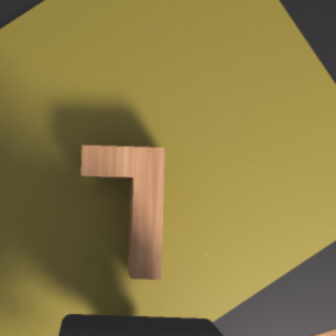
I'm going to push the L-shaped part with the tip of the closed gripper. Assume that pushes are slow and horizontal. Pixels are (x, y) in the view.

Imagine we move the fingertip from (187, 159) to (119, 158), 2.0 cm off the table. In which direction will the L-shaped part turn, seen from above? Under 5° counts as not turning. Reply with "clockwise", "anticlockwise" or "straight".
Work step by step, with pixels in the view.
In the view, it goes mostly left.
The center of mass is at (134, 197).
The push's line passes above the center of mass.
Pushing left, above the center of mass, turns it counterclockwise.
Answer: anticlockwise
